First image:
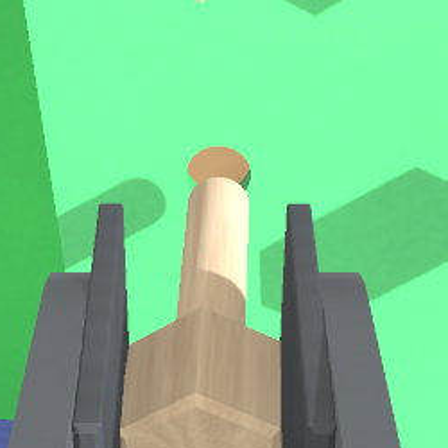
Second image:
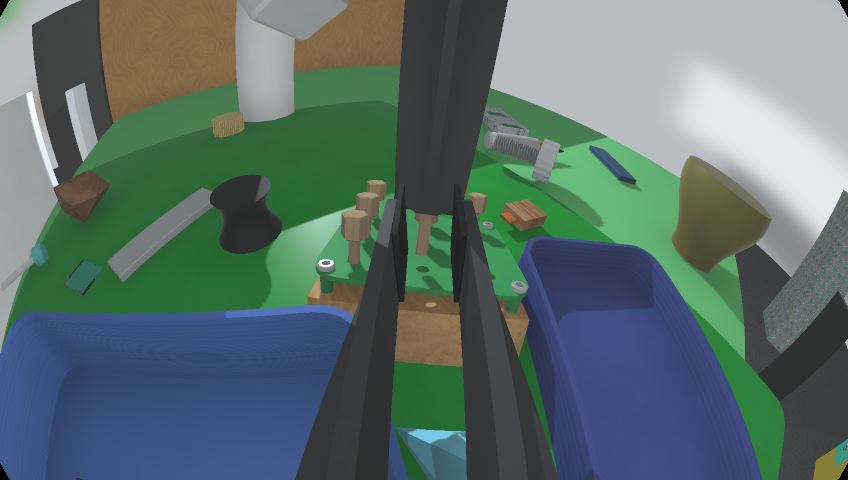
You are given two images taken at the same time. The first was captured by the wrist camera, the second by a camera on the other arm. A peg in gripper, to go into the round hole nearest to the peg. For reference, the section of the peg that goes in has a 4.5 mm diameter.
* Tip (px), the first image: x=218, y=204
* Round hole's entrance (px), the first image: x=218, y=175
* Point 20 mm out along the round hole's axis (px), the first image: x=220, y=325
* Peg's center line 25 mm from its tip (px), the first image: x=203, y=421
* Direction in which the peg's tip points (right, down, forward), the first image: [0.06, -0.66, 0.75]
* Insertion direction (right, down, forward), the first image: [0.02, -0.66, 0.75]
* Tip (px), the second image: x=421, y=253
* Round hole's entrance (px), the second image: x=422, y=269
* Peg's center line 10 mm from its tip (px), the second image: x=424, y=229
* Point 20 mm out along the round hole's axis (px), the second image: x=429, y=220
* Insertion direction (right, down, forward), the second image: [-0.13, 0.91, 0.40]
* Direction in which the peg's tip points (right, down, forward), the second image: [-0.12, 0.89, 0.44]
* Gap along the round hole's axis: 6.7 mm
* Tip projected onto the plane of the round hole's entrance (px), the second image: x=419, y=268
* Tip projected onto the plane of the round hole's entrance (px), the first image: x=217, y=159
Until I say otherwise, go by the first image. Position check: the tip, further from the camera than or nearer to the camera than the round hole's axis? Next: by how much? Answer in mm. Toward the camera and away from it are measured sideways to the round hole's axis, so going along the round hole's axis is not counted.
Nearer, 1.4 mm
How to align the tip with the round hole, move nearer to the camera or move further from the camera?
Further
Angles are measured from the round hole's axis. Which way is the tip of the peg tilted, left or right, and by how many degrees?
Right, 2 degrees
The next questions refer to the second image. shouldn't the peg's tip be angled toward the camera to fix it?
yes
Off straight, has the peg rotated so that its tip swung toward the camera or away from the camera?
Away from the camera
